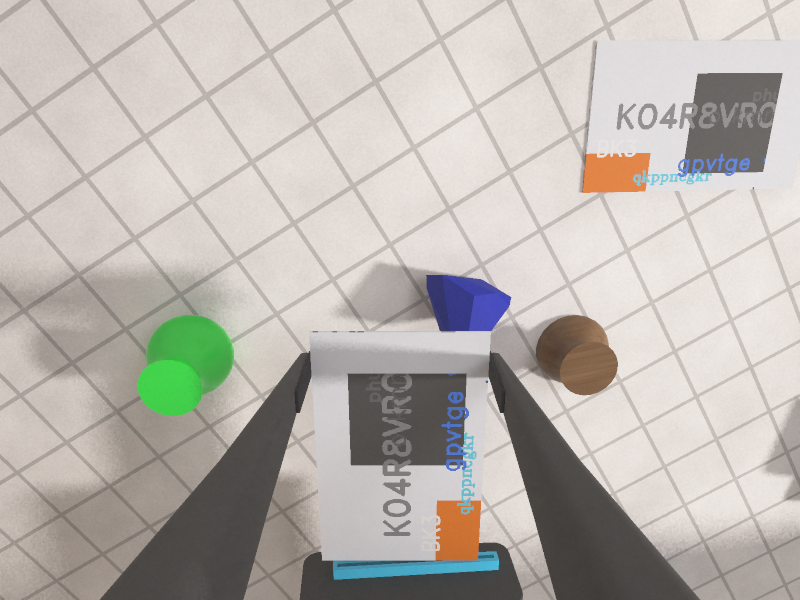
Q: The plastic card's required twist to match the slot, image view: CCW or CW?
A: CCW

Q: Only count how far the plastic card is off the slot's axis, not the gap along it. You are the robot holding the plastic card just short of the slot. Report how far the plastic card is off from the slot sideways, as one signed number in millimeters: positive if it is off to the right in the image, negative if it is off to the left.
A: -5.7 mm

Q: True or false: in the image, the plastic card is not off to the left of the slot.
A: False
